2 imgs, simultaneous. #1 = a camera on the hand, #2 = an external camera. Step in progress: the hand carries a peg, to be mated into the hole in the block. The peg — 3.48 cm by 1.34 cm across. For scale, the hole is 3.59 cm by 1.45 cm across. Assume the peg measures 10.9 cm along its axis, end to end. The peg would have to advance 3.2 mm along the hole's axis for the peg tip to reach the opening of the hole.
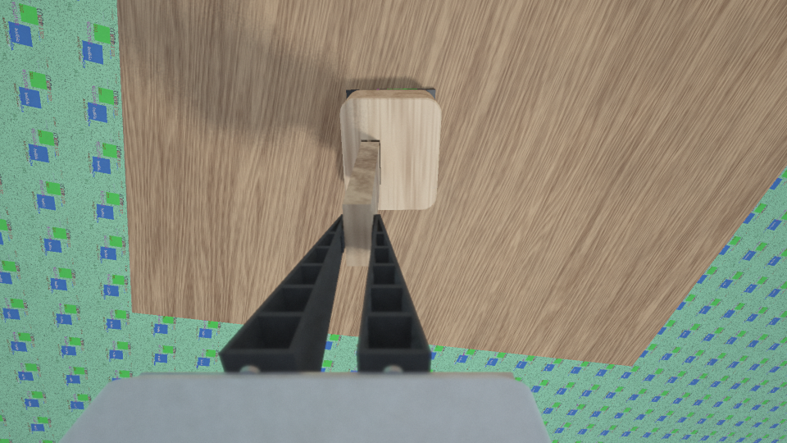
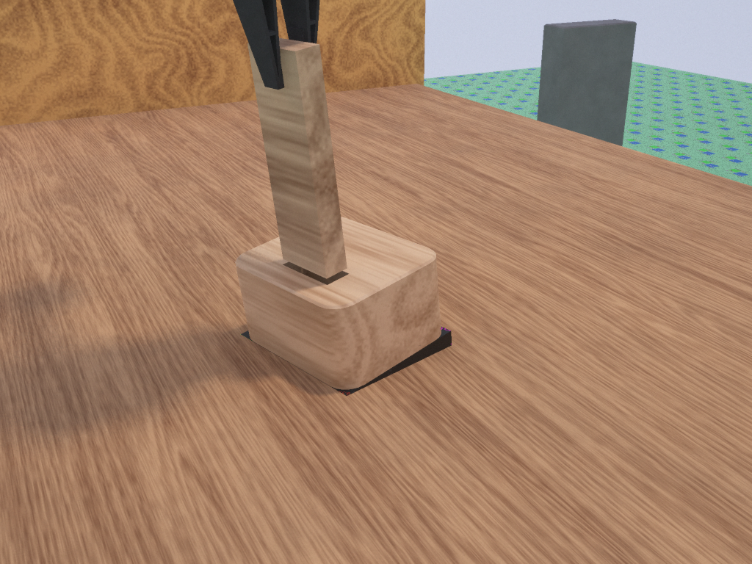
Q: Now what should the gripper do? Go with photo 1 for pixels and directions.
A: It's lined up and straight, so slide it straight in.
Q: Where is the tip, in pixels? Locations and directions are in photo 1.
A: [370, 164]
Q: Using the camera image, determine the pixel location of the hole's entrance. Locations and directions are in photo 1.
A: [371, 162]
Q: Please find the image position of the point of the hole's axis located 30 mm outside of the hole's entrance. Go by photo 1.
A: [368, 176]
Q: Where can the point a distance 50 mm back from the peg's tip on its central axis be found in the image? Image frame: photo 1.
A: [366, 189]
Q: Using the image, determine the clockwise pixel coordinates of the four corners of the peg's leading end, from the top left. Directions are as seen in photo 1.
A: [361, 141], [379, 141], [380, 185], [363, 185]
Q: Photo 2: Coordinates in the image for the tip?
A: [314, 263]
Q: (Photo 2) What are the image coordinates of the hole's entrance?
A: [315, 269]
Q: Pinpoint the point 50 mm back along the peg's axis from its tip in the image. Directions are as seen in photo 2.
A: [300, 170]
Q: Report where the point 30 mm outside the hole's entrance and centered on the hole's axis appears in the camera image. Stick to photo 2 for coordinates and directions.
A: [307, 214]
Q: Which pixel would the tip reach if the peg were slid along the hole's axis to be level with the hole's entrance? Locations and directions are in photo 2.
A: [315, 269]
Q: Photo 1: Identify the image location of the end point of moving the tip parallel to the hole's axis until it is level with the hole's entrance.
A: [371, 163]
